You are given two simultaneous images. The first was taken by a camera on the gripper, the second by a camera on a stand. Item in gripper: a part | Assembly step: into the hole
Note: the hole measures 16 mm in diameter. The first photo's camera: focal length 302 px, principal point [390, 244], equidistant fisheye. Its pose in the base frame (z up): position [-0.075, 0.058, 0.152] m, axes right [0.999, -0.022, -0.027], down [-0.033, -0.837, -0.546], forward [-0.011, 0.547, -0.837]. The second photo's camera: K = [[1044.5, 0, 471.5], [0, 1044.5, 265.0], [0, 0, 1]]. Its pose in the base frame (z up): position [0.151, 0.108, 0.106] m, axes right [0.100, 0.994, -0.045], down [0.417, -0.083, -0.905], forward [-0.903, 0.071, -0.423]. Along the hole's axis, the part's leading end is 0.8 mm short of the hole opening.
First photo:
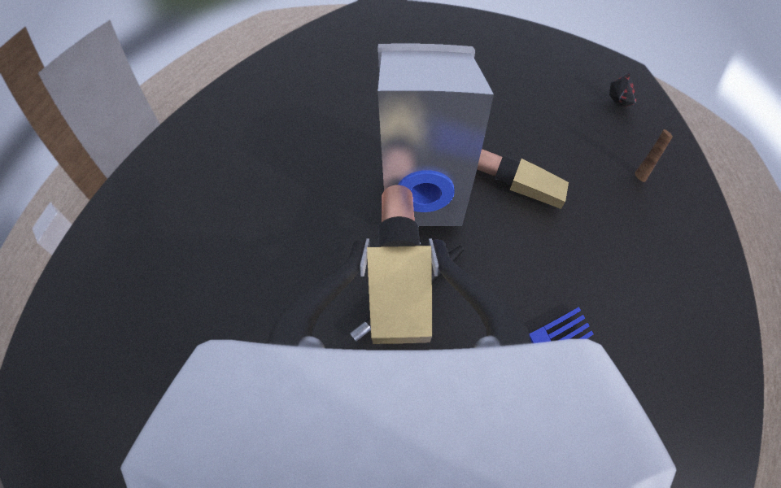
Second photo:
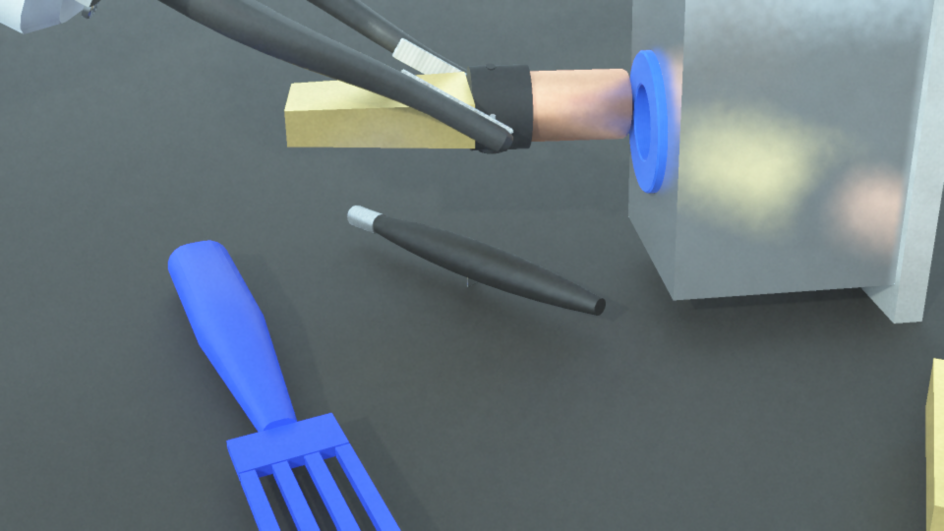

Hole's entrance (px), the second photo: [642, 122]
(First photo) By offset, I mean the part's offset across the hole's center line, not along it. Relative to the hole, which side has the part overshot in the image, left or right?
Left
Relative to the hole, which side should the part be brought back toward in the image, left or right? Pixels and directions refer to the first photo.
Right
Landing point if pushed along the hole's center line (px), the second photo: [628, 103]
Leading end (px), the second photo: [624, 103]
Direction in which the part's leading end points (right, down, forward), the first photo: [-0.01, -0.81, 0.58]
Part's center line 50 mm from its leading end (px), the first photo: [400, 283]
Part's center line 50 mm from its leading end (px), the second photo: [401, 110]
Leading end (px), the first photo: [397, 195]
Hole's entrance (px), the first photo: [425, 194]
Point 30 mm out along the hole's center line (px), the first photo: [429, 243]
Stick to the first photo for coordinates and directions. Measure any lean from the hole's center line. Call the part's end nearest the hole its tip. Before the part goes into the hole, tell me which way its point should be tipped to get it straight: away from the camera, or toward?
Toward
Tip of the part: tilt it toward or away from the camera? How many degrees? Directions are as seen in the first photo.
Toward, 2°
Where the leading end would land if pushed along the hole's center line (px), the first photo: [397, 194]
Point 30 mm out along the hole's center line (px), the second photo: [500, 131]
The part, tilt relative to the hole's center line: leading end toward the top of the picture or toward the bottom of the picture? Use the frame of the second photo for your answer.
Down
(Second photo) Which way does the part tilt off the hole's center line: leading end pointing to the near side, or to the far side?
Far side
